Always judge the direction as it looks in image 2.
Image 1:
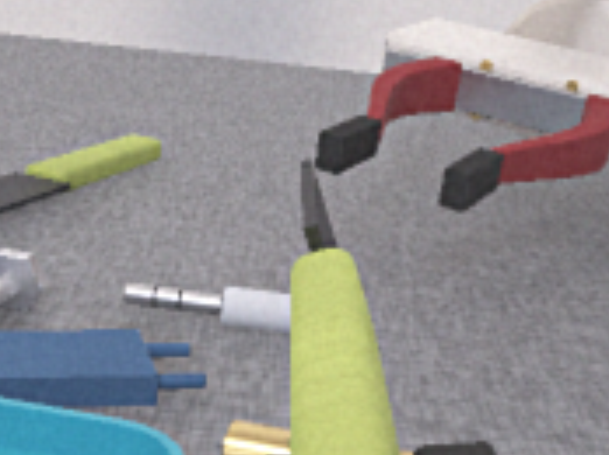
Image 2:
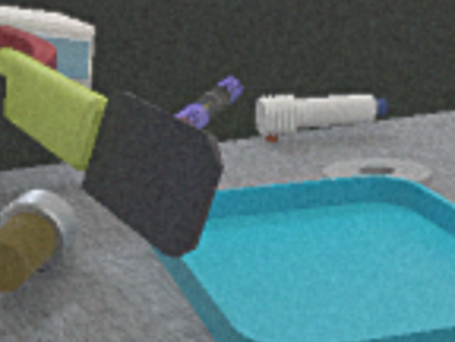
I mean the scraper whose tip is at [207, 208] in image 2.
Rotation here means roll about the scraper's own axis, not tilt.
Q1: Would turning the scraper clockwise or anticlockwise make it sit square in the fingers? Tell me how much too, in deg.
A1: 12° anticlockwise
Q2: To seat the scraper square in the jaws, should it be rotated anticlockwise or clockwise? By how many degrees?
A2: 12° anticlockwise
